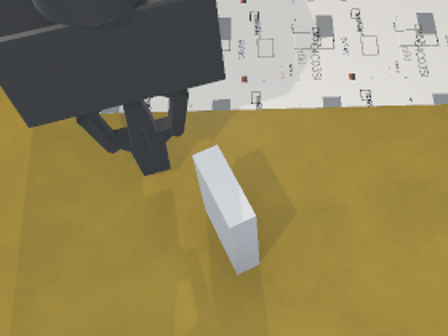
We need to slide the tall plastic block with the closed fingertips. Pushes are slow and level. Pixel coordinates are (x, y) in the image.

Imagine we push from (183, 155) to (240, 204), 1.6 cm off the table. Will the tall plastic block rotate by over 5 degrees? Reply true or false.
true
